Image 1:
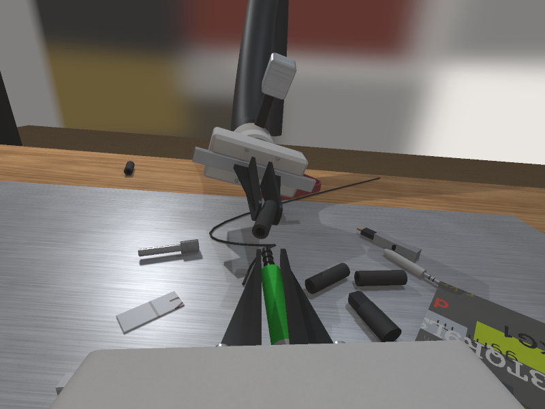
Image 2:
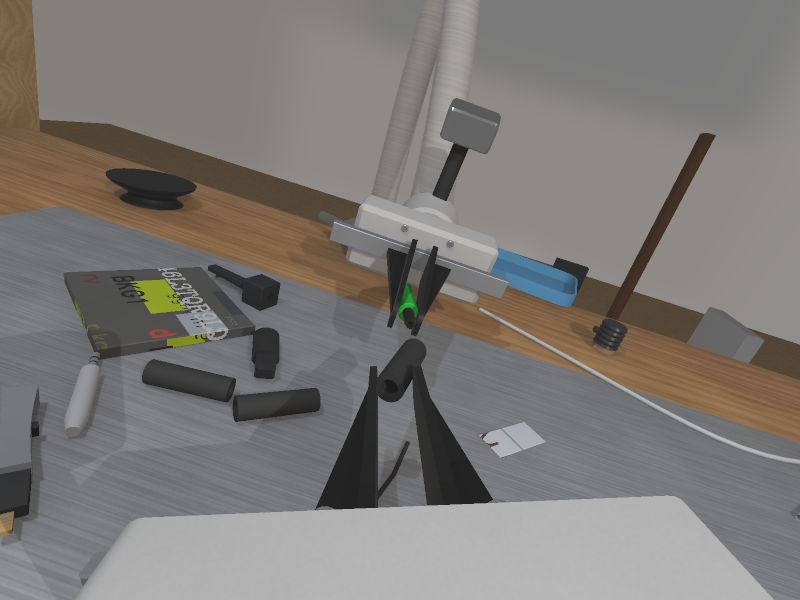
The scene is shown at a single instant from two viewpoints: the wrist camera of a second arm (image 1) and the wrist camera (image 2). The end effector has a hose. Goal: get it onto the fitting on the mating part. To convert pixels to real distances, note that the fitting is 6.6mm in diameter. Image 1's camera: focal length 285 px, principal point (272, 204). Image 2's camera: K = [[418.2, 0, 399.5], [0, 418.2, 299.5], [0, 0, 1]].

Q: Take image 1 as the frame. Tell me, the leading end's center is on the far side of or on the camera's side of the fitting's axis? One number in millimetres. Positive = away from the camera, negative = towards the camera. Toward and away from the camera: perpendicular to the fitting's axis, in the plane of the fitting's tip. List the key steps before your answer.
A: Image 1: leading end at (260, 232), fitting at (266, 249)
Image 2: leading end at (414, 350), fitting at (410, 324)
Let g be the gap along the axis, d the offset away from image 1's camera, and s the offset to the right in image 1
s ≈ -1.9 mm
In image 1 it looks 12.7 mm out along the axis: 0.65 g - 0.76 d - 0.01 s = 12.7
In image 2 it looks 12.2 mm out along the axis: 0.36 g + 0.73 d - 0.58 s = 12.2
Solving: g = 23.6 mm, d = 3.5 mm
Final answer: 3.5
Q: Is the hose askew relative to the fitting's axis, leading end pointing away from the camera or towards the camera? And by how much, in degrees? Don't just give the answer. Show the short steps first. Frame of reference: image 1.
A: Leading end at (260, 232)
30 mm back along its center line: (268, 212)
If it were straight, that would be at (256, 209)
The difference has a component of 3.8 px away from the camera
At about 1.06 px/mm, that's 3.8 / 1.06 = 3.6 mm
Its back end leans asin(3.6 / 30) = 7° that way, so its leading end points towards the camera
Final answer: 7 degrees towards
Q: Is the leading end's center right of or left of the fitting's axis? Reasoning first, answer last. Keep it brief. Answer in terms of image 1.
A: Leading end at (260, 232), fitting at (266, 249)
Gap along the axis ≈ 23.7 mm
Pushed straight on, it lands at (264, 254)
Its miss has a component of 3.0 px left
Scale that way ≈ 1.6 px/mm
Offset = 3.0 / 1.6 = 1.9 mm
Final answer: Left
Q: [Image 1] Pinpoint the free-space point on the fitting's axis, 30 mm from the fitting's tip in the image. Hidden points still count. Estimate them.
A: (261, 222)
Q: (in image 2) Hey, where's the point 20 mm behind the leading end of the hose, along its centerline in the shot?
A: (402, 367)
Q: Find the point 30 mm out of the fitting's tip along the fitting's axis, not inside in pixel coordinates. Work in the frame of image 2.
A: (415, 347)
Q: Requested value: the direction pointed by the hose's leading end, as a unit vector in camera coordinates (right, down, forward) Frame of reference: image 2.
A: [0.28, -0.25, 0.93]
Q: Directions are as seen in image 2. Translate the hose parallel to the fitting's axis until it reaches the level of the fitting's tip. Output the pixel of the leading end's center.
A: (410, 331)
